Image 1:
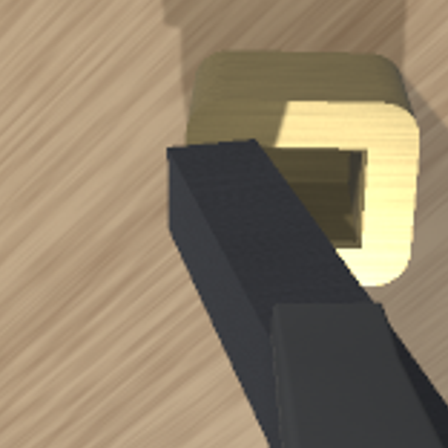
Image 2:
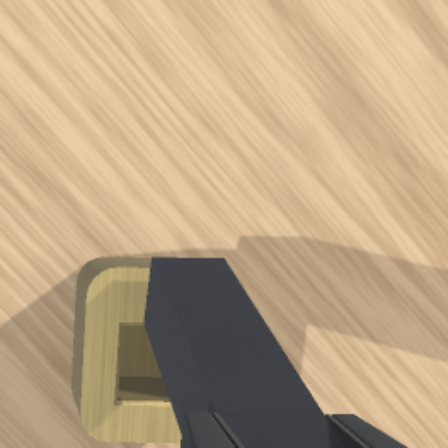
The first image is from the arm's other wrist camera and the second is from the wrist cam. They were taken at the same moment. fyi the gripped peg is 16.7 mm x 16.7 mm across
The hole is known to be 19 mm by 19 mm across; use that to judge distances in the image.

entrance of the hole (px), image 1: (309, 198)
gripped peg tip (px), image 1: (211, 184)
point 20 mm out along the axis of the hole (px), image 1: (313, 248)
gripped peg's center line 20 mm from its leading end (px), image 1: (239, 232)
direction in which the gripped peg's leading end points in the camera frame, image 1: [-0.22, -0.37, 0.90]
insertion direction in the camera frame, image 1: [0.07, -0.39, 0.92]
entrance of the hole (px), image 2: (159, 365)
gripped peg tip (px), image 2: (183, 291)
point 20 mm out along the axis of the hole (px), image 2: (176, 384)
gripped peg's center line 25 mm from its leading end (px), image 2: (205, 339)
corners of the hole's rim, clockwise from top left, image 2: (123, 326), (202, 327), (195, 403), (118, 401)
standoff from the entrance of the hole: 2.5 mm
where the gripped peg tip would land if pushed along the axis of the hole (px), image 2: (180, 289)
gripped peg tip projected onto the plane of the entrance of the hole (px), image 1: (212, 178)

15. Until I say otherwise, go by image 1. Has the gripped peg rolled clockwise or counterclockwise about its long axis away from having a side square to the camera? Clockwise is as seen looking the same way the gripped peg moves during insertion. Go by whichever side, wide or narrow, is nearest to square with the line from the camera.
clockwise

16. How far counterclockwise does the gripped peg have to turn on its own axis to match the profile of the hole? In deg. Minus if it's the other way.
0

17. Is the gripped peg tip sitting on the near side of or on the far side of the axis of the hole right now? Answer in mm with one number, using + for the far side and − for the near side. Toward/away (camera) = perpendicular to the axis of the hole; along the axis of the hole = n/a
-3.9

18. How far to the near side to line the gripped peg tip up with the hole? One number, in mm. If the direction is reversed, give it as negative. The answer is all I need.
-3.9

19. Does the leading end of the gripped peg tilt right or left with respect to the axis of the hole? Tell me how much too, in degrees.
16 deg left

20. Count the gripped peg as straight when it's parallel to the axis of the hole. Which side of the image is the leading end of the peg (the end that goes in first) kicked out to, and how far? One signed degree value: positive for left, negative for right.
16°

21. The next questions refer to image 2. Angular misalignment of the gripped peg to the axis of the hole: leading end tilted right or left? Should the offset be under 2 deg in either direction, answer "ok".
ok
